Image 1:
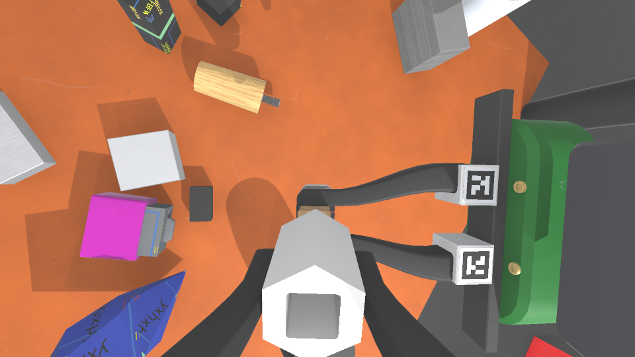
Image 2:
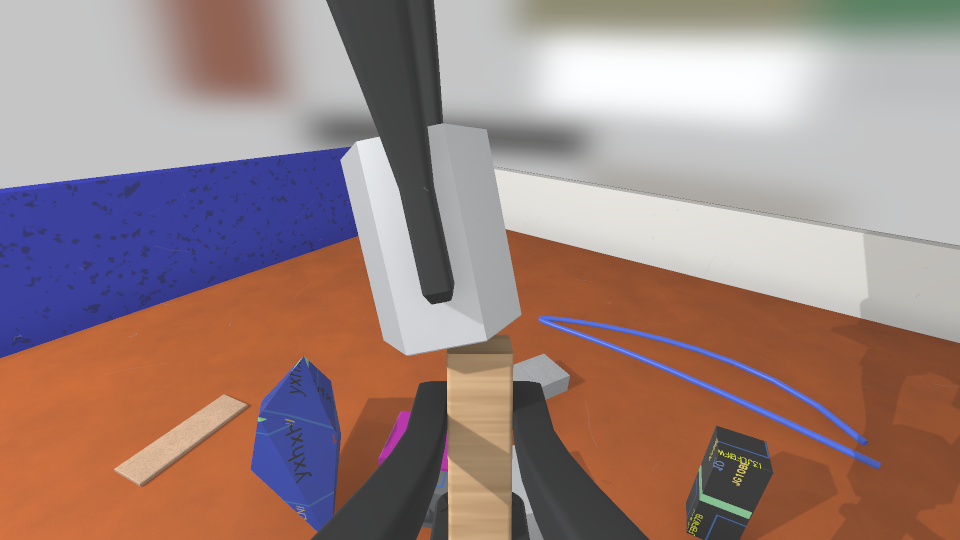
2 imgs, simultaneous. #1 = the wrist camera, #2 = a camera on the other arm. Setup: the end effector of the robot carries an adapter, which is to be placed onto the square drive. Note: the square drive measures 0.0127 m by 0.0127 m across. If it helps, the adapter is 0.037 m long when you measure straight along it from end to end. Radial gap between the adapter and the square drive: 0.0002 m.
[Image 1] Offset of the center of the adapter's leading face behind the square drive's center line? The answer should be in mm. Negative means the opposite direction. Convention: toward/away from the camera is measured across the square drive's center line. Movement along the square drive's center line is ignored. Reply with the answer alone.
6
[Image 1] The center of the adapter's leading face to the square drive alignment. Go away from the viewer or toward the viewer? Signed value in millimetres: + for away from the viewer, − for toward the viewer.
-6
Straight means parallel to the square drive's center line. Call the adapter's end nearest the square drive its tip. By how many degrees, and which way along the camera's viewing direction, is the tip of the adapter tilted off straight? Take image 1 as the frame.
11° toward the camera
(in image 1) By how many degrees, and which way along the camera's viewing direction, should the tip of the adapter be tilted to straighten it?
11° away from the camera
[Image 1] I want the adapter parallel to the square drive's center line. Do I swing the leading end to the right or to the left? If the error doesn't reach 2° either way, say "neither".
neither
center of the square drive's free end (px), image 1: (313, 227)
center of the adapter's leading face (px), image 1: (314, 244)
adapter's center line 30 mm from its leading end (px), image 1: (313, 298)
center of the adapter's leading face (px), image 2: (452, 328)
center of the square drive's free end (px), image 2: (480, 343)
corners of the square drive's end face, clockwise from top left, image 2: (450, 334), (509, 334), (513, 353), (446, 353)
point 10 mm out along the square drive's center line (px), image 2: (480, 295)
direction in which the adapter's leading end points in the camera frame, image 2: [0.19, 0.97, 0.14]
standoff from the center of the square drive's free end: 3 mm
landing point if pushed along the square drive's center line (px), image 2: (452, 344)
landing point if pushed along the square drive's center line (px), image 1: (314, 241)
